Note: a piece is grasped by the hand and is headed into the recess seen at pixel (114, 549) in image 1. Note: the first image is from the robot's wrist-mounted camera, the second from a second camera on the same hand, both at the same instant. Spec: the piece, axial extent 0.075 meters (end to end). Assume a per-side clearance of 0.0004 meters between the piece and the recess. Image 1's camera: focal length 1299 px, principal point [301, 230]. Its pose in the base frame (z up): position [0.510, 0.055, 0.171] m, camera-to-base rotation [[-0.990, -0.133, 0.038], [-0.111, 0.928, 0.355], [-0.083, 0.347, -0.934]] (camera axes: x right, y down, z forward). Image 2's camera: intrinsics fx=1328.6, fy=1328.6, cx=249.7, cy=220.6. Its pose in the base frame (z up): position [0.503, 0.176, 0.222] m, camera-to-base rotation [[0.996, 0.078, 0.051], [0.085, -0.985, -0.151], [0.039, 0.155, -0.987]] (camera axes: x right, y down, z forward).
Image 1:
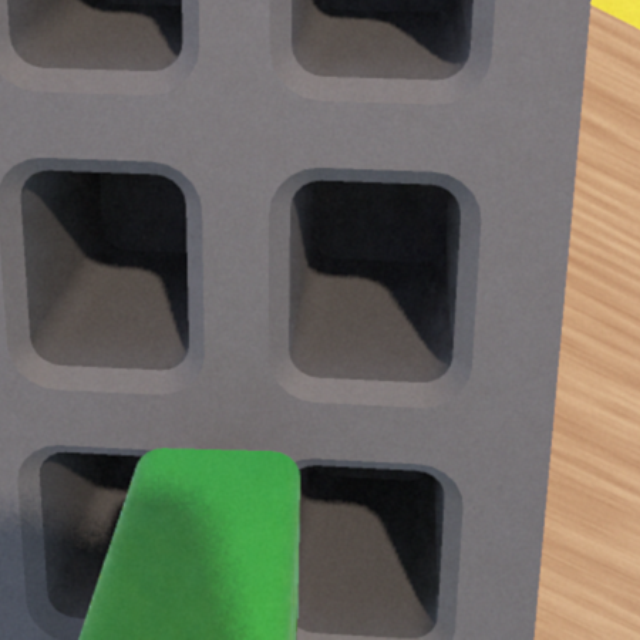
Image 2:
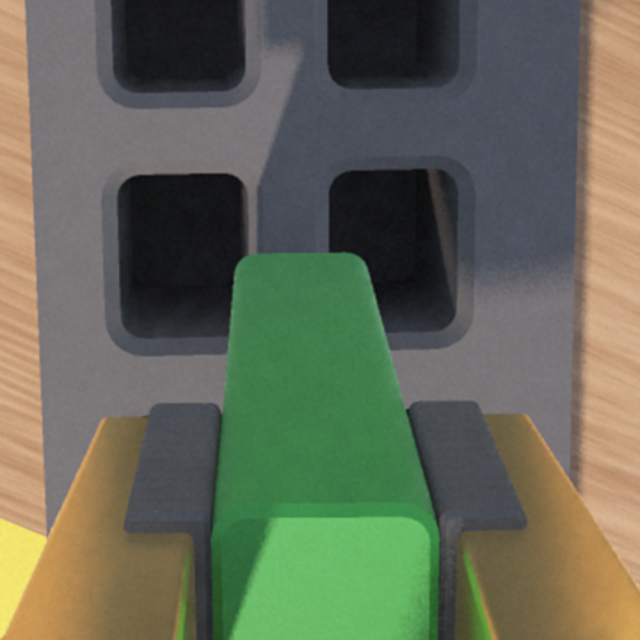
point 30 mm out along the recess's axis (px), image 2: [433, 301]
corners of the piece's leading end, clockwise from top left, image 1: [144, 451], [293, 455], [290, 628], [147, 624]
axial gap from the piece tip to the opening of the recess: 9.7 mm

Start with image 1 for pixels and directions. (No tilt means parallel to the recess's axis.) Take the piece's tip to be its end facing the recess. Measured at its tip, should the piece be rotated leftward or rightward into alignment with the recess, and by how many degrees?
Rightward, 2°

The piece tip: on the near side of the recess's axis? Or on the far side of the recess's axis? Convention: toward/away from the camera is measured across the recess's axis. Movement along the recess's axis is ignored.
near side

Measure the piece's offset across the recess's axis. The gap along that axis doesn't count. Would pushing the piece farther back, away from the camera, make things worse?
No
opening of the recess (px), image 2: [395, 254]
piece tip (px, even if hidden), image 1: [218, 541]
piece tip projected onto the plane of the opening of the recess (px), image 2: [296, 317]
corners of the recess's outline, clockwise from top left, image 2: [329, 172], [461, 169], [459, 334], [330, 337]
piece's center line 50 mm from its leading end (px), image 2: [314, 501]
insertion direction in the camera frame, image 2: [-0.04, -0.15, 0.99]

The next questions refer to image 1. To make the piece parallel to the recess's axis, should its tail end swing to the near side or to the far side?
far side

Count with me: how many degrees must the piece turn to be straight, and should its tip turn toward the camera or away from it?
5 degrees, toward the camera.
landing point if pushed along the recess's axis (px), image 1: [230, 493]
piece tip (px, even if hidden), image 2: [301, 333]
